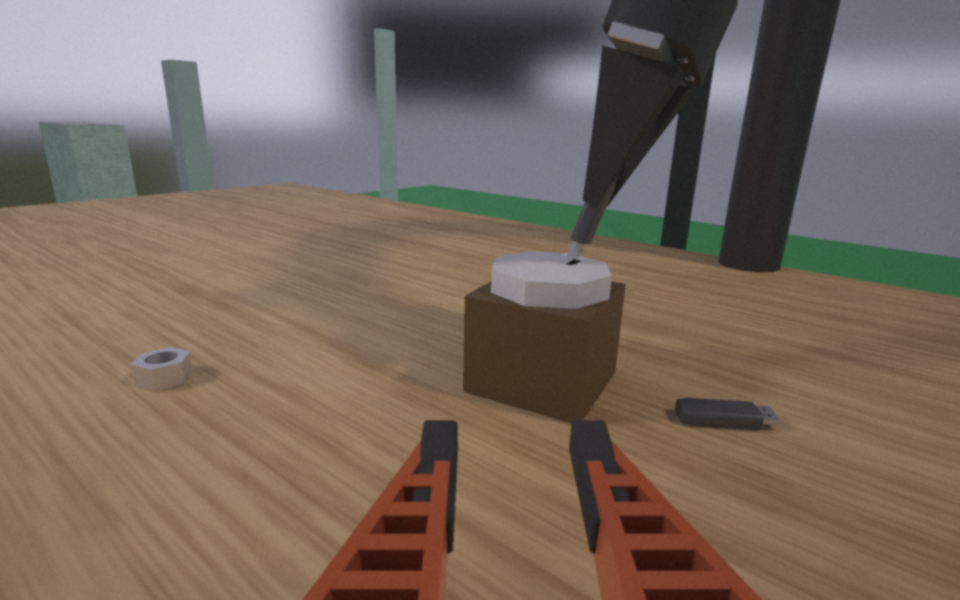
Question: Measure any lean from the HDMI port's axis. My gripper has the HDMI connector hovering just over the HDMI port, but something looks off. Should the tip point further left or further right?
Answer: Further right.
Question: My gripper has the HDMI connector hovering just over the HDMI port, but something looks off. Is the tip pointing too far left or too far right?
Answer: Too far left.
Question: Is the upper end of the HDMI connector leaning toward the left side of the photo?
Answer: No
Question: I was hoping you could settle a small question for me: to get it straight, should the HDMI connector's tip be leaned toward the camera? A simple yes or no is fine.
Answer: No
